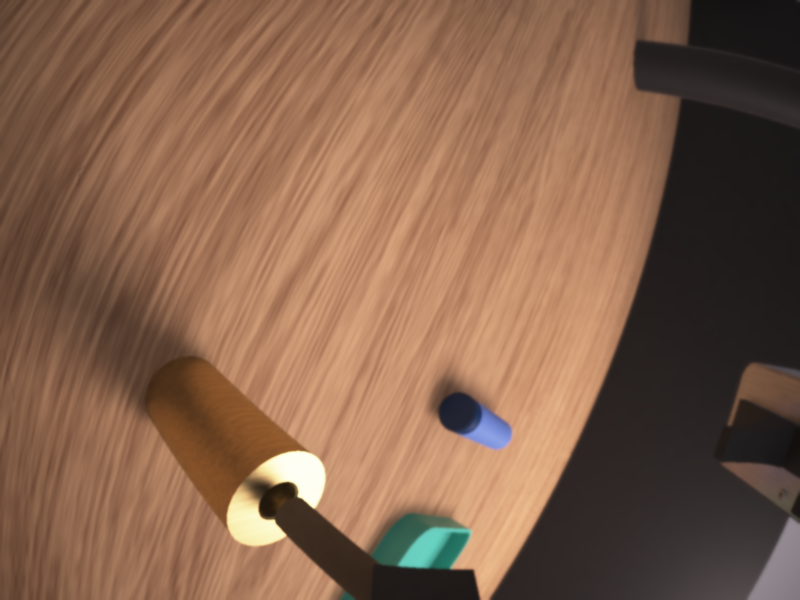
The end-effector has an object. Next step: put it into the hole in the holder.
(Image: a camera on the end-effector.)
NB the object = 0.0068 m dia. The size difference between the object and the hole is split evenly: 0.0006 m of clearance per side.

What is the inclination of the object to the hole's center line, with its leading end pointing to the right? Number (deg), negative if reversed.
0
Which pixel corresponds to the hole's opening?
[278, 501]
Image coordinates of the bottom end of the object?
[290, 512]
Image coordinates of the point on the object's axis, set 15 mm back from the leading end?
[350, 566]
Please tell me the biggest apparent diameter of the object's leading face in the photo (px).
38 px
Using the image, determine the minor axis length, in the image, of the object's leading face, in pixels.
22 px
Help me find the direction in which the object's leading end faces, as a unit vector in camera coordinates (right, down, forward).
[-0.74, -0.29, 0.60]
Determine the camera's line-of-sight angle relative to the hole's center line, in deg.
54 deg
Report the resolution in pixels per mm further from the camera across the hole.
3.3
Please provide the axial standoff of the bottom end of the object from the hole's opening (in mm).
3.5 mm
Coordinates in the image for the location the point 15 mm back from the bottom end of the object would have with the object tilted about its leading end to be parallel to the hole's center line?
[350, 566]
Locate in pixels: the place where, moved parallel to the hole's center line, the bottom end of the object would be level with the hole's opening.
[278, 500]
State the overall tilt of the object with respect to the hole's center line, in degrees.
0 deg
